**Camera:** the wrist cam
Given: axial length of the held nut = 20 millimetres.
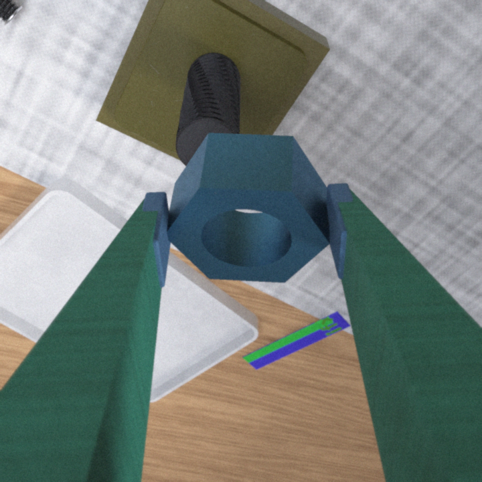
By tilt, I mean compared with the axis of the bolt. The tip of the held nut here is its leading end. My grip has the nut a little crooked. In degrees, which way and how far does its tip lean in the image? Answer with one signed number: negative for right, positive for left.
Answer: -3°
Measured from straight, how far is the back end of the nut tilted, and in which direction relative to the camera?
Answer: 12°, away from the camera
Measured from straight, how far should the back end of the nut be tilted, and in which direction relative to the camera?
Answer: 12°, toward the camera
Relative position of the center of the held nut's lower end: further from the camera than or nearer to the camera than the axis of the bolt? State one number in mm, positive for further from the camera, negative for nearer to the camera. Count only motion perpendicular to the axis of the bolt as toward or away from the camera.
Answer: -12.7
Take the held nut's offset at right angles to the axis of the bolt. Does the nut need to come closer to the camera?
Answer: No.
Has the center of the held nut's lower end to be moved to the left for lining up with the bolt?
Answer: Yes
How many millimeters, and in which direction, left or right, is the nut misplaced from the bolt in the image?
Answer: 14.5 mm, right
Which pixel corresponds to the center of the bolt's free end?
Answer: [207, 148]
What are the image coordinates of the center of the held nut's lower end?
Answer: [250, 185]
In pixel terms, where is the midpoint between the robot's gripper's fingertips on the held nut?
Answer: [247, 209]
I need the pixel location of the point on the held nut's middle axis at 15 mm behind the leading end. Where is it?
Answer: [247, 224]
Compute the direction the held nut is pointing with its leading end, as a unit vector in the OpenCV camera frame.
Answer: [0.07, -0.78, 0.62]
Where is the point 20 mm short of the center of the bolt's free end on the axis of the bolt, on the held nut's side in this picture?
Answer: [204, 178]
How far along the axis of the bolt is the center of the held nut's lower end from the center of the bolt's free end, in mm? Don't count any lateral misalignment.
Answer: 42.0 mm
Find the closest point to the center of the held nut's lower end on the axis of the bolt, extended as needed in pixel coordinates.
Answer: [200, 218]
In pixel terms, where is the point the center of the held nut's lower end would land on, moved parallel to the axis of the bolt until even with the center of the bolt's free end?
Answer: [249, 118]
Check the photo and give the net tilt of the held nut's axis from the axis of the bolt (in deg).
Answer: 13 deg
